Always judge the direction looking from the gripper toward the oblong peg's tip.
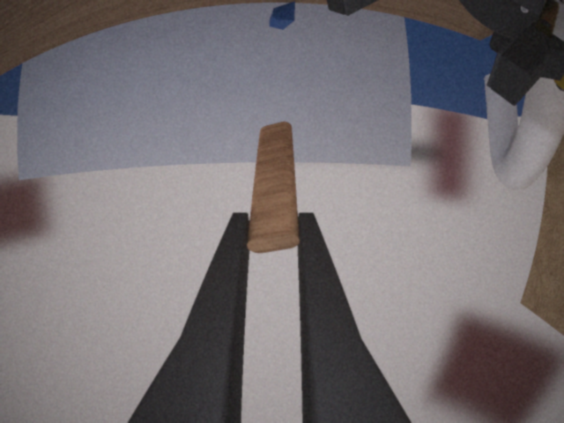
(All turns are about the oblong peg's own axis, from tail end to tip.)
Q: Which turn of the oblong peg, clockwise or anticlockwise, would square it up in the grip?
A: clockwise
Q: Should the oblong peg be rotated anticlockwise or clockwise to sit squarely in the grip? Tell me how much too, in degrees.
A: clockwise, 16°
